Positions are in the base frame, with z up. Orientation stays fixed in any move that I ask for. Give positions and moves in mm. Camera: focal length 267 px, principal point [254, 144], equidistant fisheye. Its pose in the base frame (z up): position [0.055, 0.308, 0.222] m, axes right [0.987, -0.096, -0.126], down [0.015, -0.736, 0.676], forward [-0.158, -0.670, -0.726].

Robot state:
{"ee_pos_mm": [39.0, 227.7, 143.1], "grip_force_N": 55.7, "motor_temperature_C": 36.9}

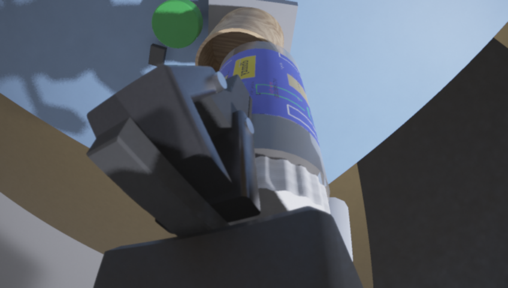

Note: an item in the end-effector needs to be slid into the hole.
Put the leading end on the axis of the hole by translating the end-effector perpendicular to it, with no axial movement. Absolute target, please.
[23.7, 231.5, 143.1]
